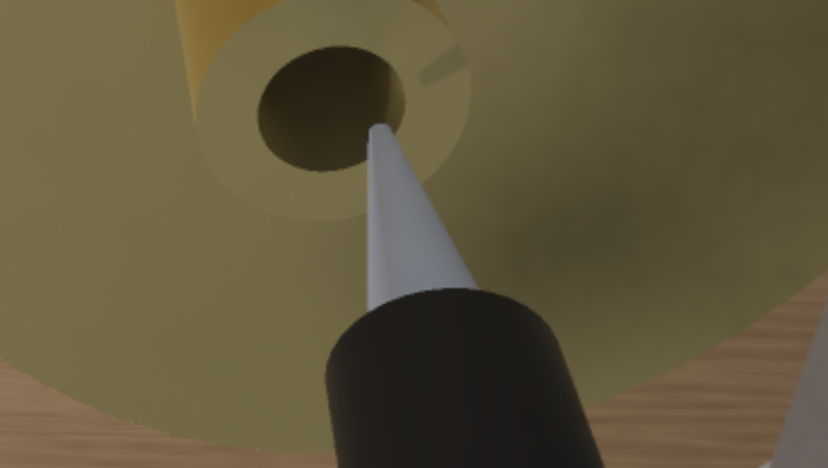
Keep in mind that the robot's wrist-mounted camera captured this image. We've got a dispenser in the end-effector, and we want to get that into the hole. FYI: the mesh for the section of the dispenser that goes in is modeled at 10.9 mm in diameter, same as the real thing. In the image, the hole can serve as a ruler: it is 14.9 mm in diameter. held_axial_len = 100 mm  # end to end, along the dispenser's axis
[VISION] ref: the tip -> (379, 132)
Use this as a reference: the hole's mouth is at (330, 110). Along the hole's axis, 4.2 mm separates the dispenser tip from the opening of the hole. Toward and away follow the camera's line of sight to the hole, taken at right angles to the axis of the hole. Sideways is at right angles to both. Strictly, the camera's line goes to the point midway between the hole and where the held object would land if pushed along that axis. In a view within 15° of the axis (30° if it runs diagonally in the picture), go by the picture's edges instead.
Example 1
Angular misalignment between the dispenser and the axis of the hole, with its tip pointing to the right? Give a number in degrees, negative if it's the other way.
4
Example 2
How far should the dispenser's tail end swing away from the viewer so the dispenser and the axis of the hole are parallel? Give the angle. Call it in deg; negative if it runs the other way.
-1
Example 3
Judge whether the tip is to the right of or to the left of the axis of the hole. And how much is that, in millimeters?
3.7 mm right
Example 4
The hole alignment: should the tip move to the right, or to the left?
left
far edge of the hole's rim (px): (351, 166)
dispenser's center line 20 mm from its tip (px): (410, 254)
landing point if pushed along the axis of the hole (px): (371, 112)
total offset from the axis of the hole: 4.2 mm
